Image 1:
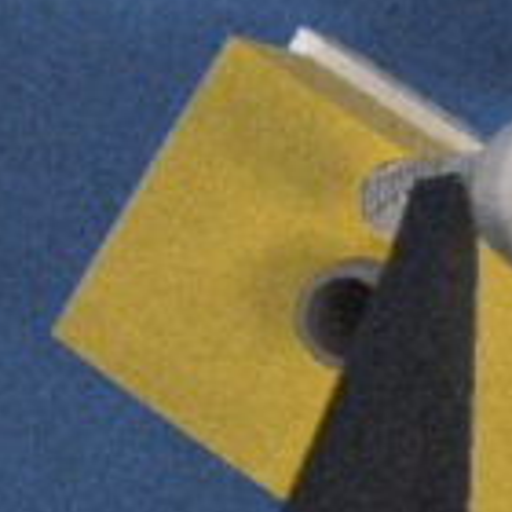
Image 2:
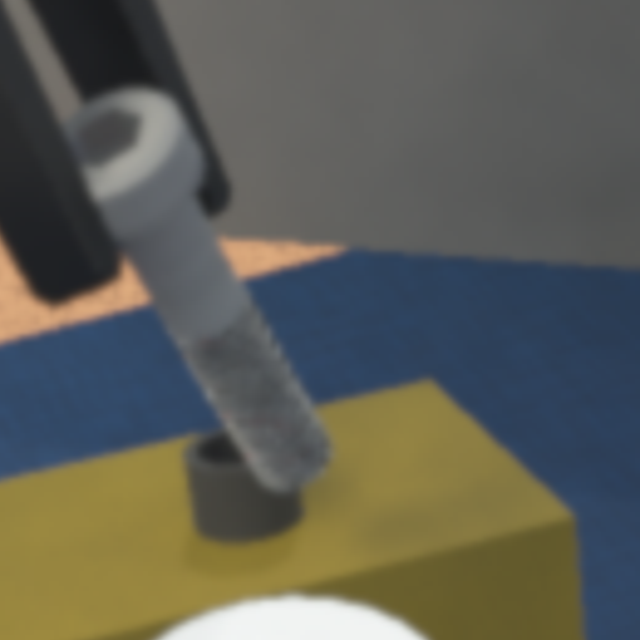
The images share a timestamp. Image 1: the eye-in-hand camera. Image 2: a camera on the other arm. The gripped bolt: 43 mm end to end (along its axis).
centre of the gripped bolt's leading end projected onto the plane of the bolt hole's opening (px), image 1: (398, 197)
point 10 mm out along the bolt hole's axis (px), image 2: (225, 355)
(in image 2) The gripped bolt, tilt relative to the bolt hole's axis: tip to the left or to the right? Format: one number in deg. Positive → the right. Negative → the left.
16
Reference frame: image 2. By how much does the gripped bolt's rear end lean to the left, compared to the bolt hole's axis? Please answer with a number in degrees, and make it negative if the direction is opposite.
16
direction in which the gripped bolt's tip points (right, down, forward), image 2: [0.35, 0.59, 0.73]
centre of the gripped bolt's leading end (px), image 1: (393, 198)
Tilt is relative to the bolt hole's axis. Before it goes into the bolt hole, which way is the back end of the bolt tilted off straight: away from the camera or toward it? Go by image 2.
The back end is tilted 23° toward the camera.
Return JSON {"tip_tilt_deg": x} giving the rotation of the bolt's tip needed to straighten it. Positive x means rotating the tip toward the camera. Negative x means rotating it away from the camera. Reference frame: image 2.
{"tip_tilt_deg": 23}
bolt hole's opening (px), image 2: (238, 446)
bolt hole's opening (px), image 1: (346, 317)
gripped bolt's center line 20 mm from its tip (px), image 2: (214, 322)
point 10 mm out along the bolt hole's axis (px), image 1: (325, 331)
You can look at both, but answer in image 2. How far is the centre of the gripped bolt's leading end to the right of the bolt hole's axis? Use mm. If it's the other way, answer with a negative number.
5.3
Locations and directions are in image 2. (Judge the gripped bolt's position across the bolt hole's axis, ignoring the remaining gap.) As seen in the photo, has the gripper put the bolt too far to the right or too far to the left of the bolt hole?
It has put it too far to the right.
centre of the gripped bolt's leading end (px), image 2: (295, 459)
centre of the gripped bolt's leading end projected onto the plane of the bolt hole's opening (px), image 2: (299, 492)
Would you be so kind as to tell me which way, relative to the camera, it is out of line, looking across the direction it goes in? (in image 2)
Toward the camera
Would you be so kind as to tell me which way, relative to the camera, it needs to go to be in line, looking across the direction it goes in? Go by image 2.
Away from the camera
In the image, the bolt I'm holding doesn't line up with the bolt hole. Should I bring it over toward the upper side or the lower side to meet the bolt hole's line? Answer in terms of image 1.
lower
